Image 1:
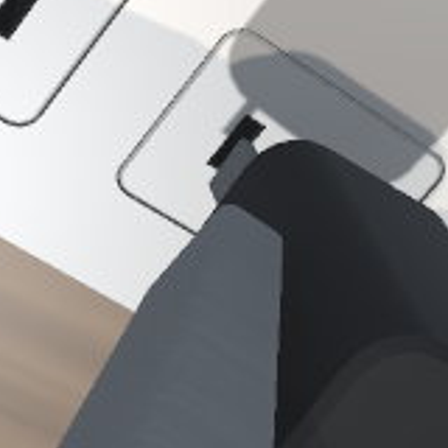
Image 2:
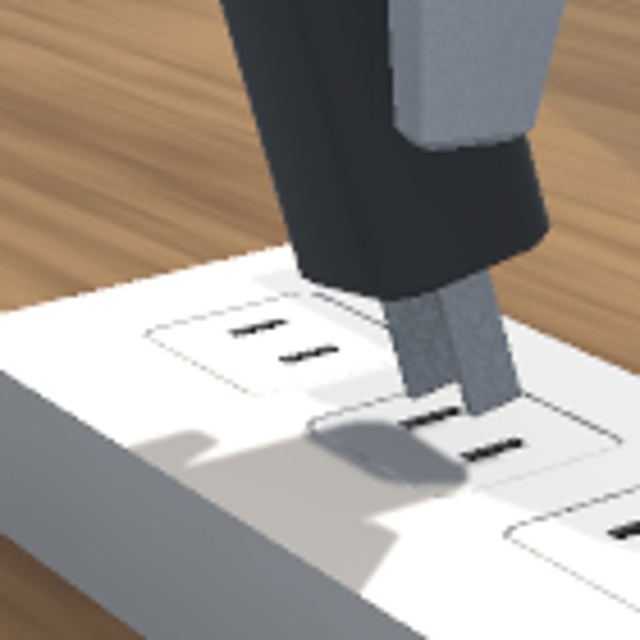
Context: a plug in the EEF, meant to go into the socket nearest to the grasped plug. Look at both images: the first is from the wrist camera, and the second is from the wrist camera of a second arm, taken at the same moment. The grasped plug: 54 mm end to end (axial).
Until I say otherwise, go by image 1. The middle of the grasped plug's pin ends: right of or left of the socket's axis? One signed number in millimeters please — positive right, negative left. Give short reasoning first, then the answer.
Tip at [277, 189], socket at [282, 174]
Gap along the axis ≈ 4.2 mm
Pushed straight in, it lands at [275, 170]
Its miss has a component of 6.8 px left
Scale that way ≈ 9.03 px/mm
Offset = 6.8 / 9.03 = 0.8 mm
Final answer: -0.8

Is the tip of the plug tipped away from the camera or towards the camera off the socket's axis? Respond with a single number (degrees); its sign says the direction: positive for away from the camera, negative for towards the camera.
2

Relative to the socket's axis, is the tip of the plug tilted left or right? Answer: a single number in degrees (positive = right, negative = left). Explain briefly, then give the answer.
Tip at [277, 189]
30 mm back along its center line: [347, 330]
If it were straight, that would be at [287, 346]
The difference has a component of 60.6 px right
At about 10.8 px/mm, that's 60.6 / 10.8 = 5.6 mm
Its back end leans asin(5.6 / 30) = 11° that way, so its tip points left
Final answer: -11

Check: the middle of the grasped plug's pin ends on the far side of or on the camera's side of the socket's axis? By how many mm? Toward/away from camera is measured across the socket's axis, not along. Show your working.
Image 1: tip at [277, 189], socket at [282, 174]
Image 2: tip at [464, 398], socket at [462, 433]
Let g be the gap along the axis, d the offset away from image 1's camera, and s the offset to the right in image 1
s ≈ -0.8 mm
In image 1 it looks 1.5 mm out along the axis: 0.48 g + 0.88 d = 1.5
In image 2 it looks 3.7 mm out along the axis: 0.93 g + 0.34 d + 0.12 s = 3.7
Solving: g = 4.3 mm, d = -0.7 mm
Final answer: Camera's side, 0.7 mm
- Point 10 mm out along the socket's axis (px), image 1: [286, 219]
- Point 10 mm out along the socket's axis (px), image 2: [456, 346]
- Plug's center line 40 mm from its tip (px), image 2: [366, 41]
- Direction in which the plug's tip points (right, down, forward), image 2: [0.24, 0.90, 0.37]
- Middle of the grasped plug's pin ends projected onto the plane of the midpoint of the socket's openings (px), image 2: [467, 435]
